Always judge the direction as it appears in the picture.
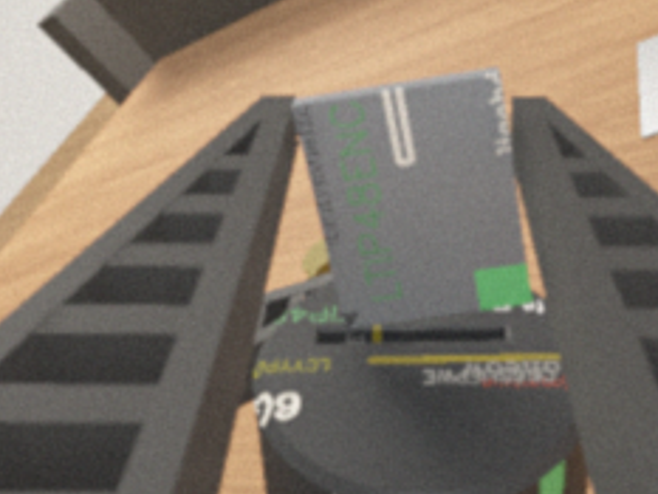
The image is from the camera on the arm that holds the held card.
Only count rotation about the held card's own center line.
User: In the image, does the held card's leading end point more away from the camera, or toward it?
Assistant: away
